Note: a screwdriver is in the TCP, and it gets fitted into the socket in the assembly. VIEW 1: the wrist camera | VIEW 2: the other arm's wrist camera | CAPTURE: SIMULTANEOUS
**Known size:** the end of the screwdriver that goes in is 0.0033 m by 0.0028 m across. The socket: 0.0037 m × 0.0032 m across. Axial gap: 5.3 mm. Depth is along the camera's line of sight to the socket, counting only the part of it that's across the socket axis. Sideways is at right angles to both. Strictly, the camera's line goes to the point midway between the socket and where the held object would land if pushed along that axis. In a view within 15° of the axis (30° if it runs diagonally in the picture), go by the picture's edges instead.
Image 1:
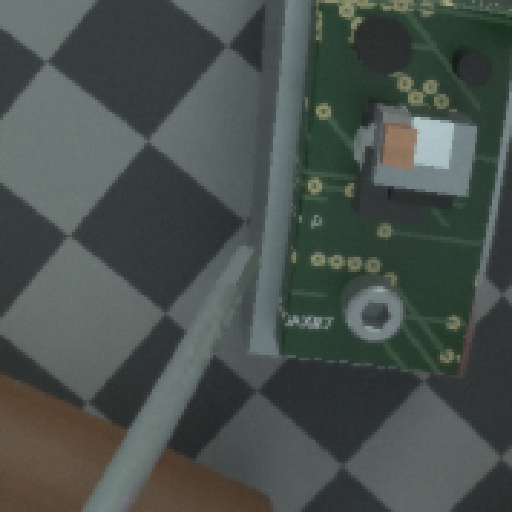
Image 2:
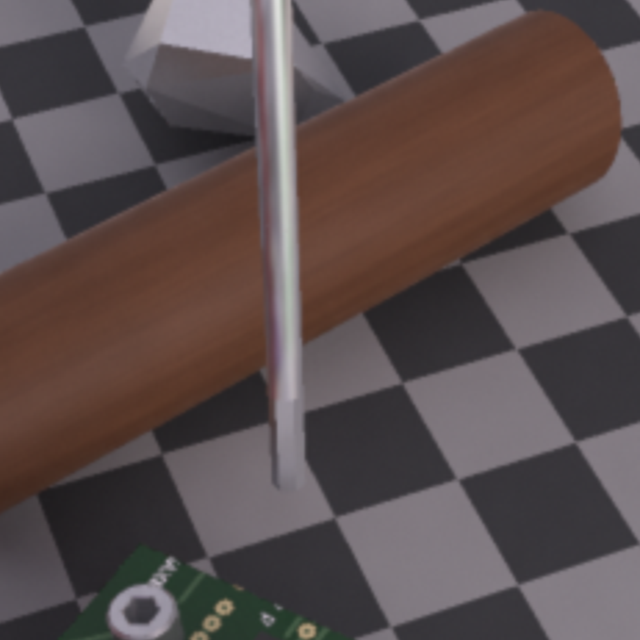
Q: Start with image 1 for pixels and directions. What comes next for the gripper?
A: Tilt the screwdriver's tail end 17° right, pivoting on its leading end. Move the screwdriver 11.7 mm right and 13.8 mm farther from the camera. Then push it straight in.
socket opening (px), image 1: (376, 316)
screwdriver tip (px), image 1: (246, 257)
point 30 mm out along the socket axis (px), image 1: (427, 438)
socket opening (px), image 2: (140, 610)
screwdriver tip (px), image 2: (288, 485)
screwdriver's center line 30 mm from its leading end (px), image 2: (277, 179)
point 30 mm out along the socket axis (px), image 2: (70, 387)
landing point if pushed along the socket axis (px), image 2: (294, 520)
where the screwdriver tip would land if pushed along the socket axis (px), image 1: (242, 242)
